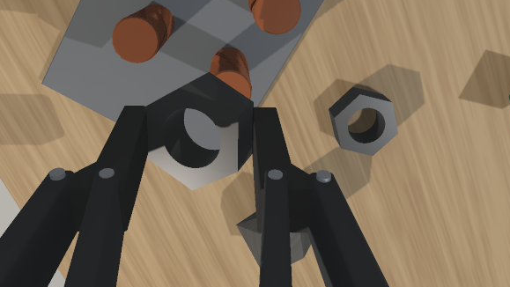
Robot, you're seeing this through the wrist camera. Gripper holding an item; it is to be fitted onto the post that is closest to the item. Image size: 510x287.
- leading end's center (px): [210, 122]
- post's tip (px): [229, 92]
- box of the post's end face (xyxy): [208, 72, 250, 112]
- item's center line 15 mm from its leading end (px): [196, 134]
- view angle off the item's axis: 28.5 degrees
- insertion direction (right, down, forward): [-0.02, -0.31, 0.95]
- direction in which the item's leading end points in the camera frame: [0.31, -0.30, 0.90]
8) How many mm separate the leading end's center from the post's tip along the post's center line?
Can't tell exactly when looking along the axis: roughly 31 to 56 mm. A look from the side would settle it.
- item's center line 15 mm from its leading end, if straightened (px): [208, 134]
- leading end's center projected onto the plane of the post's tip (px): [213, 95]
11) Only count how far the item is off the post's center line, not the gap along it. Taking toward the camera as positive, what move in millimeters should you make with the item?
2.2 mm
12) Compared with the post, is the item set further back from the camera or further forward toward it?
Further back
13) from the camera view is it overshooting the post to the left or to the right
to the left
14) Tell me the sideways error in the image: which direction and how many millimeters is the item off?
Left, 7.8 mm
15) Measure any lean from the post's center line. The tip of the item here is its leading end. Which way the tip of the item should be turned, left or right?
It should be turned to the left.
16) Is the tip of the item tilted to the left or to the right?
The tip is tilted to the right.
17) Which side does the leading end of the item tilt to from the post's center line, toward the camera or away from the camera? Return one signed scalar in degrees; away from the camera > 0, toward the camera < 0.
-1.8
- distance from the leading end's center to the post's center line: 8.1 mm
